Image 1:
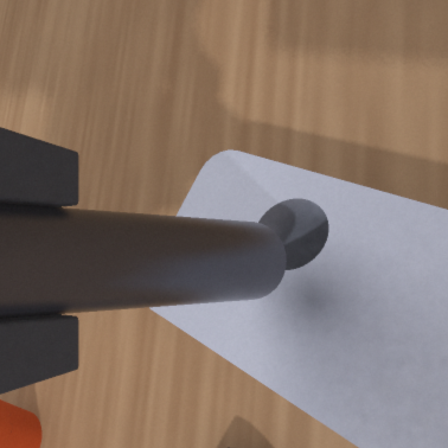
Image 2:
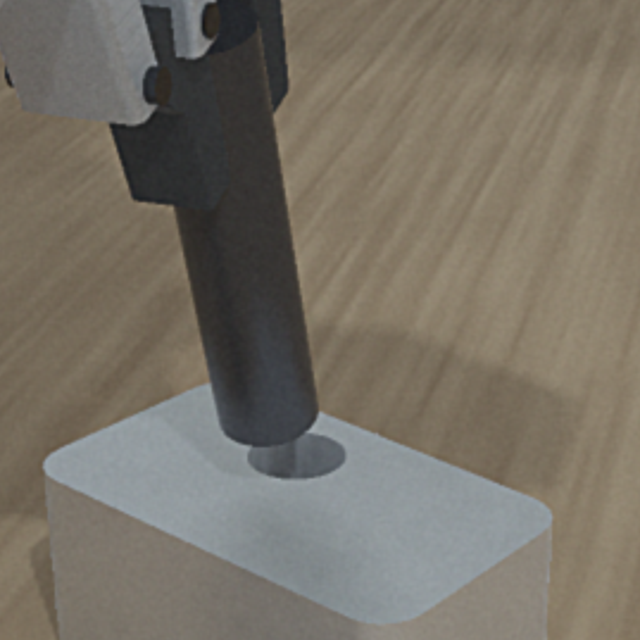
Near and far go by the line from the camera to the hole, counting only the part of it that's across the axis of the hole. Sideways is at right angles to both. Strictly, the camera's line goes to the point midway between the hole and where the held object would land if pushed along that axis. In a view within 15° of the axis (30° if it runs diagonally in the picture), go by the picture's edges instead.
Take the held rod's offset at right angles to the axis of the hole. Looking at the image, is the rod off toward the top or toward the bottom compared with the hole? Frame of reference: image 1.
It's off toward the bottom of the image.
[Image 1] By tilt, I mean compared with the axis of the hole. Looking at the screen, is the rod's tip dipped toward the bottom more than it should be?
No
